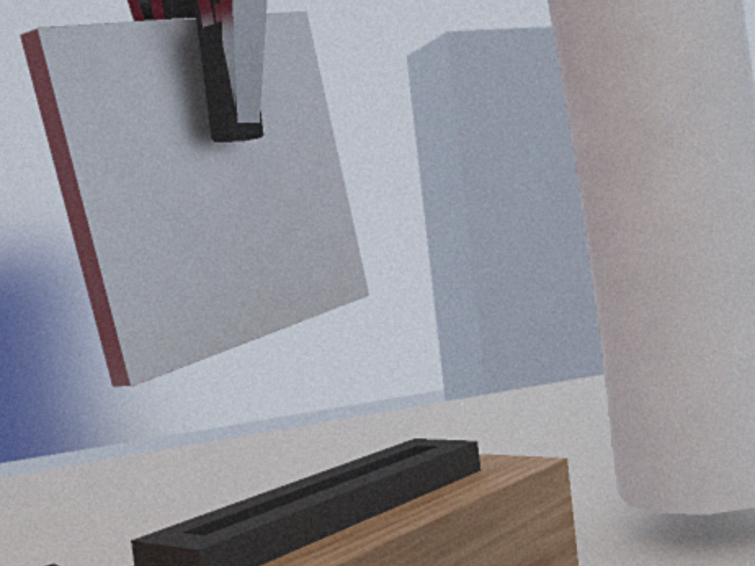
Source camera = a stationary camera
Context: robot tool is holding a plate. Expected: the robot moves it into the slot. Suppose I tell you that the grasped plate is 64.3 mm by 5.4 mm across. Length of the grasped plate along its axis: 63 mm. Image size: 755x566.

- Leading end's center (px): (255, 336)
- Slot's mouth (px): (325, 484)
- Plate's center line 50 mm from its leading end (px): (195, 86)
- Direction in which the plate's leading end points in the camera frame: [0.20, 0.97, 0.16]
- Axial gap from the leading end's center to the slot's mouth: 30 mm
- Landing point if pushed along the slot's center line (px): (273, 483)

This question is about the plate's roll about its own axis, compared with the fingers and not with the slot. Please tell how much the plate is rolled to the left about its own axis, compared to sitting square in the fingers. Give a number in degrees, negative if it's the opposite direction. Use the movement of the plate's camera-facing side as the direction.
0

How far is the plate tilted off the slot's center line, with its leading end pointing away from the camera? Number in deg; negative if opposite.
4

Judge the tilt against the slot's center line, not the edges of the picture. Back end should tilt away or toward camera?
away

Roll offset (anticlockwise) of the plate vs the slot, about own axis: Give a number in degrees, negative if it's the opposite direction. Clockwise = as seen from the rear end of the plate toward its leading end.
0

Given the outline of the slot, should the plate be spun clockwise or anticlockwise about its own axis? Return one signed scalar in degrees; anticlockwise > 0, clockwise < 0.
0

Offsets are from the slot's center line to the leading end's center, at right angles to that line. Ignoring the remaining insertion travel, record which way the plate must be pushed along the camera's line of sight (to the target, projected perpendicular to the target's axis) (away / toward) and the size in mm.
Toward, 8 mm

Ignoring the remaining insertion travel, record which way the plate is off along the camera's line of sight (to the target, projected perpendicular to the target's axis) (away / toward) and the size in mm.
Away, 8 mm

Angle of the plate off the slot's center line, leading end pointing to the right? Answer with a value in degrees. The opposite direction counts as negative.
6

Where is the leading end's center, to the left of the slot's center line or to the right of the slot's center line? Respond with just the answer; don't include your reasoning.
Left

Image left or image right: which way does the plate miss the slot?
Image left
